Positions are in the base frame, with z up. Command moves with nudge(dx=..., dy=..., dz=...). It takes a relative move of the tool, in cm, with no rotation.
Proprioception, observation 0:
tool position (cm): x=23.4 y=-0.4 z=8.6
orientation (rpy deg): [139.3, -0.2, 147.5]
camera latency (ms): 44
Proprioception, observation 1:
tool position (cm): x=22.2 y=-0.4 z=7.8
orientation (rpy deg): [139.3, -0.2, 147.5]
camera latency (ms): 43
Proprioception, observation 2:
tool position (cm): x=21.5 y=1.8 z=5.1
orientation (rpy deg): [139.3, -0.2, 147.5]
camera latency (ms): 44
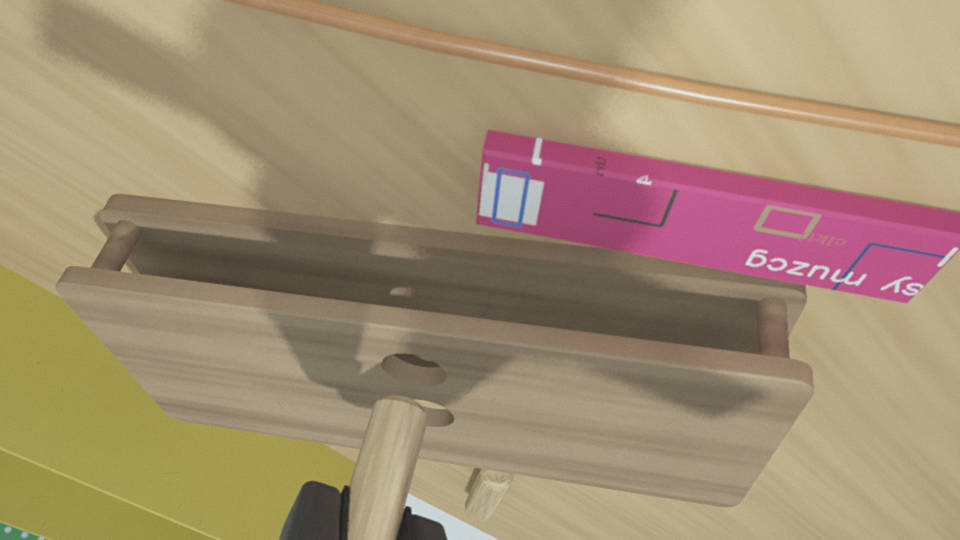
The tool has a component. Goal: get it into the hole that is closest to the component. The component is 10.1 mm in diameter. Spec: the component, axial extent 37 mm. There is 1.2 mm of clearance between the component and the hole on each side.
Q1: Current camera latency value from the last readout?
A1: 44 ms
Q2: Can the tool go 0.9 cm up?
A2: nudge(dx=0.0, dy=0.0, dz=0.9)
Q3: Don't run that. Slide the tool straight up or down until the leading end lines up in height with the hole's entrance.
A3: nudge(dx=0.0, dy=0.0, dz=-0.7)
